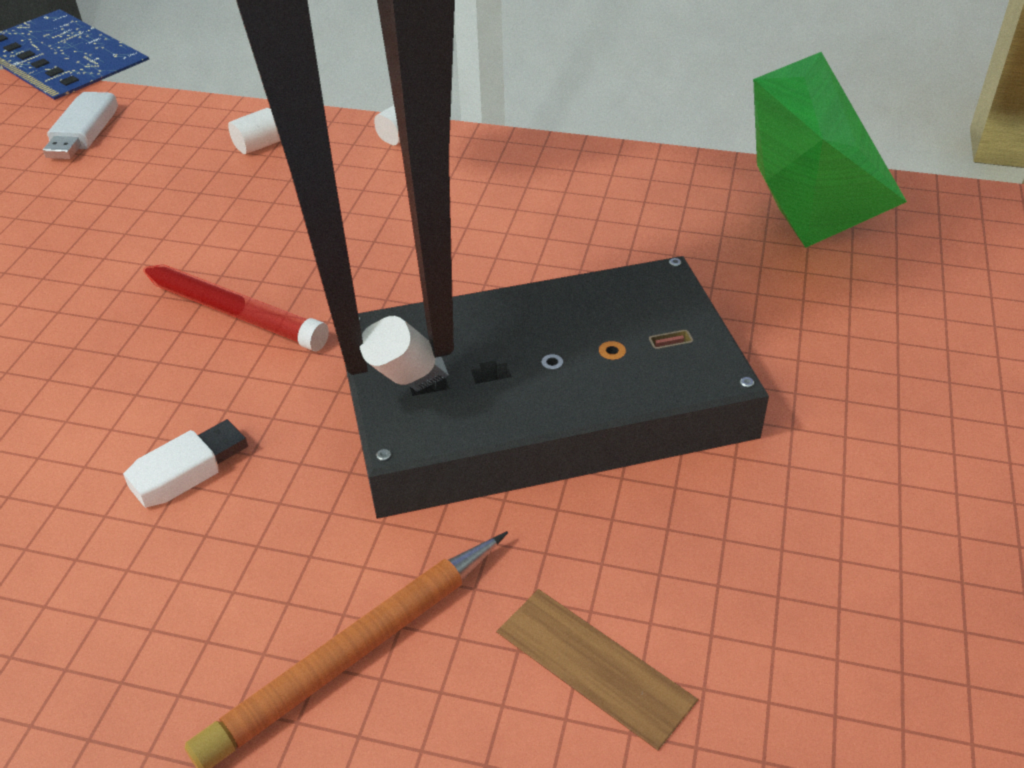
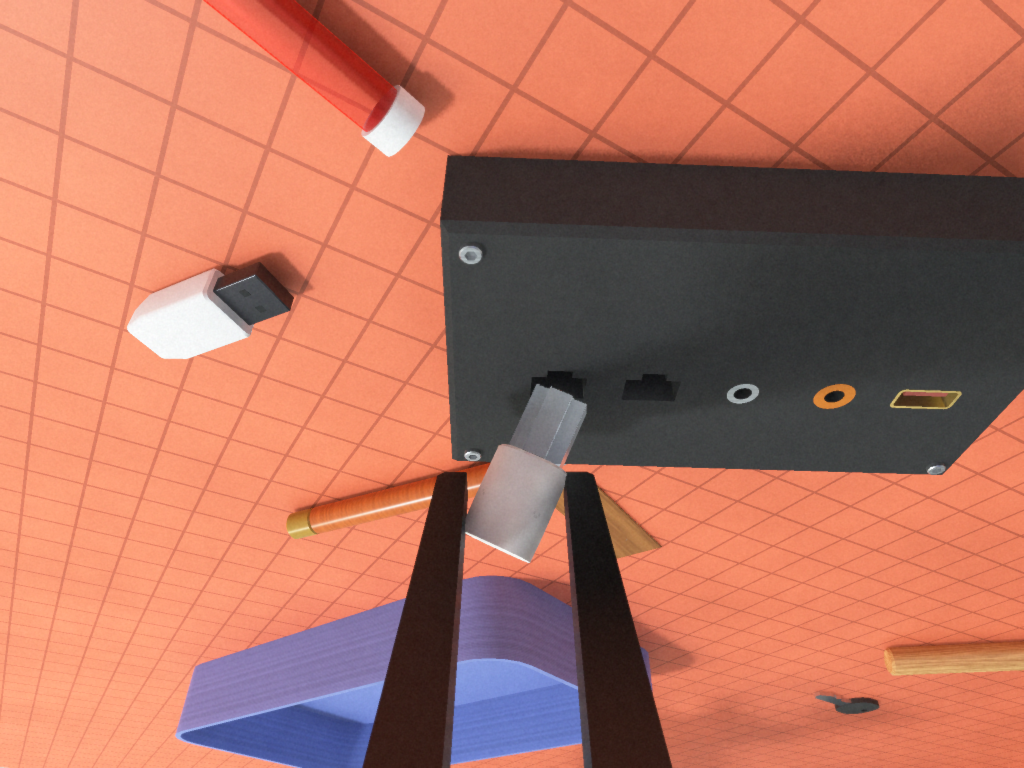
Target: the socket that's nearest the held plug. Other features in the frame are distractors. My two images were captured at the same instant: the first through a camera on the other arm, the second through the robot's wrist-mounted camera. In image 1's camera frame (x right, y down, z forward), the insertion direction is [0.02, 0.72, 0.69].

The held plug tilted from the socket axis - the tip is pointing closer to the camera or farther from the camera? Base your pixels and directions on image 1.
farther
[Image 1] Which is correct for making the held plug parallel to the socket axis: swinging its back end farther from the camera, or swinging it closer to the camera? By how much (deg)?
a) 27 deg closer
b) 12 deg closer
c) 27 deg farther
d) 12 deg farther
c
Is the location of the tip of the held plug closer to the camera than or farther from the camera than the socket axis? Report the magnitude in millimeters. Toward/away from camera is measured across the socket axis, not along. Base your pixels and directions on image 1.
farther, 1.0 mm
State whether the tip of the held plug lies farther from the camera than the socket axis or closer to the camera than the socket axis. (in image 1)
farther
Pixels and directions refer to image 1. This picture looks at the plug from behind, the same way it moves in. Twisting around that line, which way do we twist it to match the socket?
Clockwise.
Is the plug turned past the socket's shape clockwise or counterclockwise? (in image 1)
counterclockwise
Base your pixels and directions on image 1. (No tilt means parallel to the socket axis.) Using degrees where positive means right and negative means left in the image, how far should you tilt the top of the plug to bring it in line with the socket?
20°
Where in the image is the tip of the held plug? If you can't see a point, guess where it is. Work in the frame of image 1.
(429, 374)
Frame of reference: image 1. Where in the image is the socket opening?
(428, 385)
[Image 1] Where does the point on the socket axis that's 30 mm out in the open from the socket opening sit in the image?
(421, 313)
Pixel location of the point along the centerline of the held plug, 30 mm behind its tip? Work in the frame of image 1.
(391, 345)
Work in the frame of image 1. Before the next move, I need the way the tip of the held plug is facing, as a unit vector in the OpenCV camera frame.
[0.30, 0.28, 0.91]
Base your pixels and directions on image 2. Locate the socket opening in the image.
(558, 387)
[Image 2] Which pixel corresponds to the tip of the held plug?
(562, 397)
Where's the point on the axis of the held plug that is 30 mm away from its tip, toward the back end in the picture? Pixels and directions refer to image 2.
(504, 525)
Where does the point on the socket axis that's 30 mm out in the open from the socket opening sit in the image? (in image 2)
(562, 507)
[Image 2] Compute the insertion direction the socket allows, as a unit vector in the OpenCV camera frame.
[0.01, -0.77, 0.63]
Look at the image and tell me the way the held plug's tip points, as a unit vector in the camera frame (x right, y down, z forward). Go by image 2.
[0.41, -0.88, 0.25]
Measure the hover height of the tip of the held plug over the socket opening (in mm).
3.5 mm
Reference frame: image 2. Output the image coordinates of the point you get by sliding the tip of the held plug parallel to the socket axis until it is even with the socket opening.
(561, 385)
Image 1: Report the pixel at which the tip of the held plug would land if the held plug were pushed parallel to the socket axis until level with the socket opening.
(430, 382)
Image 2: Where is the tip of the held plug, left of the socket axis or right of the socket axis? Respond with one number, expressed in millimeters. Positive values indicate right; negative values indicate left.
+0.9
